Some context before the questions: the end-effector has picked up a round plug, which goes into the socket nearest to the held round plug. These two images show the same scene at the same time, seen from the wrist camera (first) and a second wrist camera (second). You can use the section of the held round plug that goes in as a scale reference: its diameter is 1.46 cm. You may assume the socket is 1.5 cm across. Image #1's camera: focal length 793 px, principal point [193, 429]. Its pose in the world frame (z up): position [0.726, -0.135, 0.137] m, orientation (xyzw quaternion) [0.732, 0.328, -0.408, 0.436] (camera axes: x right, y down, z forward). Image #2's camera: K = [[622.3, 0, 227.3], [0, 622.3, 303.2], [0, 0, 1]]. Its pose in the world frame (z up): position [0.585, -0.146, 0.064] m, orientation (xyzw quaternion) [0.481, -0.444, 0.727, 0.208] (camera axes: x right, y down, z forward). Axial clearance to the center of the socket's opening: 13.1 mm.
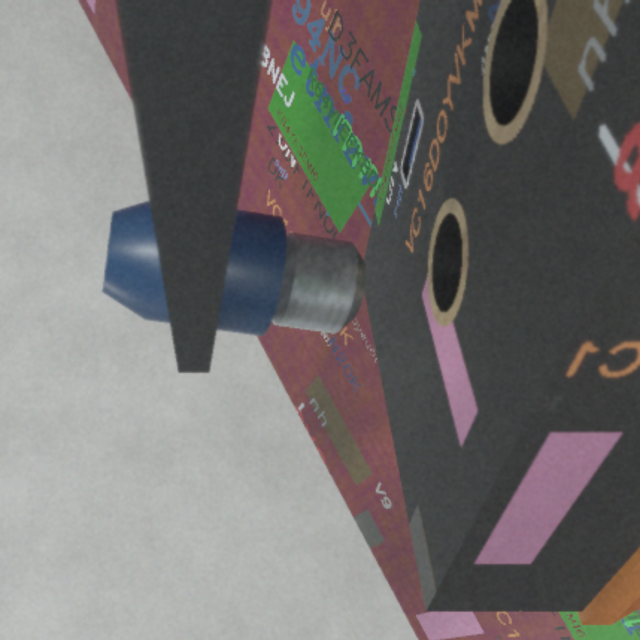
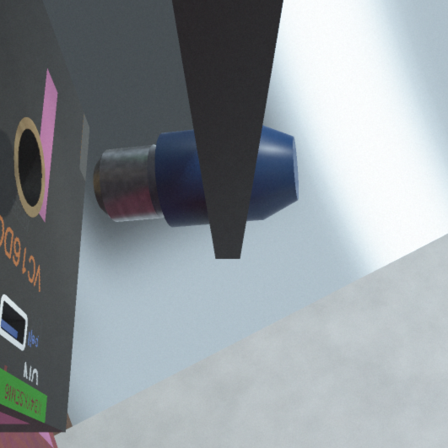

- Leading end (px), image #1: [354, 289]
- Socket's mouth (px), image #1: [446, 263]
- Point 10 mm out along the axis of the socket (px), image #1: [381, 263]
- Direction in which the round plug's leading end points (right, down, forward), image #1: [0.98, 0.12, 0.15]
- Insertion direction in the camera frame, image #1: [1.00, 0.00, 0.00]
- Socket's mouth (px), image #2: [30, 168]
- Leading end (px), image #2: [103, 186]
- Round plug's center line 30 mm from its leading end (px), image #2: [247, 173]
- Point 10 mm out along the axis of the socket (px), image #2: [81, 168]
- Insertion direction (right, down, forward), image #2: [-1.00, 0.00, 0.00]
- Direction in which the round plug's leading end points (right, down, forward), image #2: [-0.98, 0.06, 0.18]
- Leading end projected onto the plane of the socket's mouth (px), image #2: [39, 186]
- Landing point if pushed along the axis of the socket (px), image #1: [435, 289]
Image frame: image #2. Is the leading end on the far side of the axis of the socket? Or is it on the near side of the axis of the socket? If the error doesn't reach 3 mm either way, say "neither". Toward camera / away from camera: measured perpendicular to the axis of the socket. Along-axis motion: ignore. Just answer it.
Far side
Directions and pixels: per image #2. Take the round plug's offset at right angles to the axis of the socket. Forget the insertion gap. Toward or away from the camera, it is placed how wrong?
Too far away from the camera
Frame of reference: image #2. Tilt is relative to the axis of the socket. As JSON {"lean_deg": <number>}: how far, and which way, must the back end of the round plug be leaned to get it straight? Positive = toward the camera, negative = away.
{"lean_deg": -9.7}
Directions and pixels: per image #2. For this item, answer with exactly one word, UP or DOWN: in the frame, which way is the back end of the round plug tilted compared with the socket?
UP
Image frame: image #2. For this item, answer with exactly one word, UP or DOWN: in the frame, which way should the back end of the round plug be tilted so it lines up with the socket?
DOWN
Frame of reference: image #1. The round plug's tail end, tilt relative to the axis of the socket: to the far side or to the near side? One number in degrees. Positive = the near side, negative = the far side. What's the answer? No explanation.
7.2
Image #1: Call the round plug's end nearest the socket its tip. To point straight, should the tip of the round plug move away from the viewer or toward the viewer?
toward
